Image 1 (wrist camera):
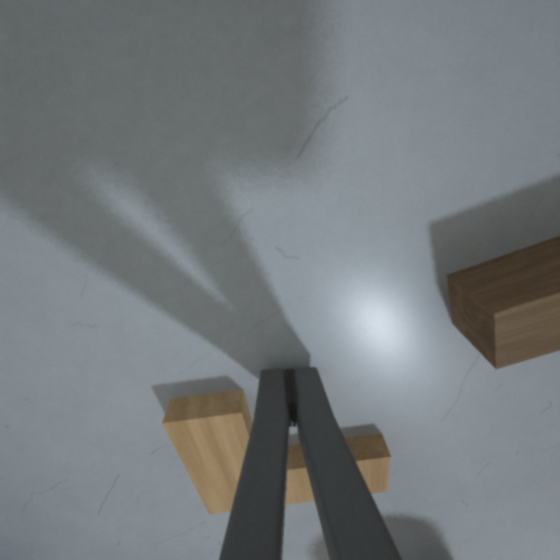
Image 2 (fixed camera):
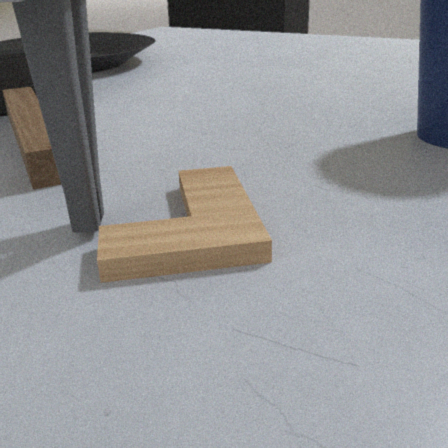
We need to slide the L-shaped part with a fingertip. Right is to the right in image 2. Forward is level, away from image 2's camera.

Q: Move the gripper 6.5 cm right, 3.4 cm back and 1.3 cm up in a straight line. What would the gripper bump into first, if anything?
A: The L-shaped part
